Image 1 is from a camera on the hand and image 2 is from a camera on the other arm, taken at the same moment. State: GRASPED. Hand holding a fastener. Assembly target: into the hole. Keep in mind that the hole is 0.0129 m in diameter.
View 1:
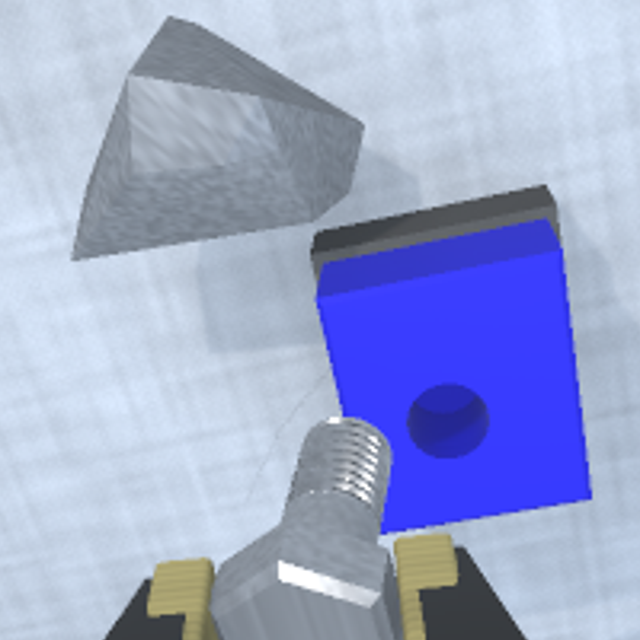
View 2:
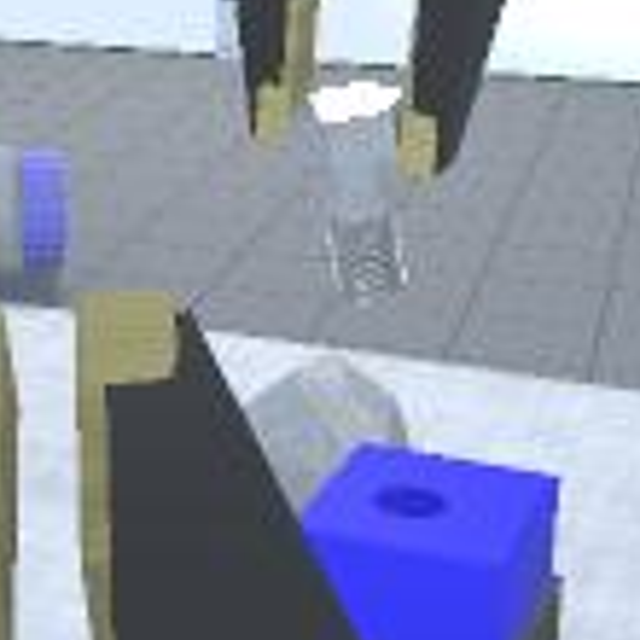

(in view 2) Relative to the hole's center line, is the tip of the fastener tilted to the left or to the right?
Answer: Right

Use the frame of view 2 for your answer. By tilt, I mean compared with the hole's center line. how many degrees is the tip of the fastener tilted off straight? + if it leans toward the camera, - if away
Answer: -6.7°

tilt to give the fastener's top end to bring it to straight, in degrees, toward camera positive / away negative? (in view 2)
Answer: -6.7°

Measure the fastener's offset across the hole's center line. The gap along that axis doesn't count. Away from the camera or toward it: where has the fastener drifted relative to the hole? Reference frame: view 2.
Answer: Away from it

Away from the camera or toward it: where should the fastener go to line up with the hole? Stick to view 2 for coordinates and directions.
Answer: Toward it

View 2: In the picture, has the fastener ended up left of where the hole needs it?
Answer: Yes

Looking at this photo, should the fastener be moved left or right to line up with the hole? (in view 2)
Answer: It should be moved right.

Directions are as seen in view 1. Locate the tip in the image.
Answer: [347, 452]

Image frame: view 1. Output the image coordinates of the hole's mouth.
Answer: [448, 422]

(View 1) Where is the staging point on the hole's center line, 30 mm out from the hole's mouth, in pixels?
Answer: [457, 512]

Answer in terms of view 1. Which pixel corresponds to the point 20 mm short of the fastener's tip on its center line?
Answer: [324, 553]

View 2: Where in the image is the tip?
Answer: [371, 292]

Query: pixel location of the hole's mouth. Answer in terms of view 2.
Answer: [410, 501]

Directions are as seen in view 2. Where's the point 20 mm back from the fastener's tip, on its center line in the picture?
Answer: [358, 185]

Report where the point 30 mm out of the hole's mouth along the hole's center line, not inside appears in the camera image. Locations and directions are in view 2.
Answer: [421, 335]

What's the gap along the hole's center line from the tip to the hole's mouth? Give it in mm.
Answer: 32 mm

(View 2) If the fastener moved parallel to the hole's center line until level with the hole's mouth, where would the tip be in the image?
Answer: [362, 463]

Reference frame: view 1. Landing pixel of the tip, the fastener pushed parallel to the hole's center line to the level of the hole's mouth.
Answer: [355, 363]

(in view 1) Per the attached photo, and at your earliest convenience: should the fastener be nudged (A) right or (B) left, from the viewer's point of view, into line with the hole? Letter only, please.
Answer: A

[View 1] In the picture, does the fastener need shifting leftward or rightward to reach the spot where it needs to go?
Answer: It needs shifting rightward.
